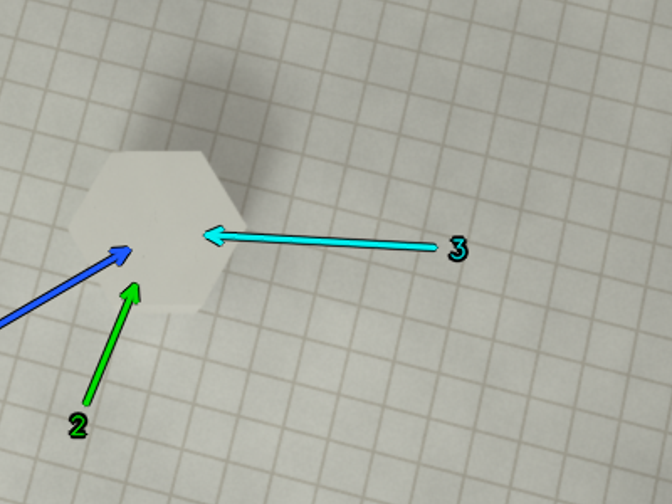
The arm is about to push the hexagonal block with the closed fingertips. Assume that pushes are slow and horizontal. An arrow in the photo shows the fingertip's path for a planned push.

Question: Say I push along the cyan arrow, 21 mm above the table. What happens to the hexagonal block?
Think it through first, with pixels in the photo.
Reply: The push goes from (434, 247) to (207, 235).
In the photo, it goes mostly left.
The center of mass is at (156, 237). Projected to the push's height, it's at (156, 231).
The push's line passes through the center of mass.
Pushing left, through the center of mass, slides it with almost no turn.
Answer: It slides along with almost no turn.
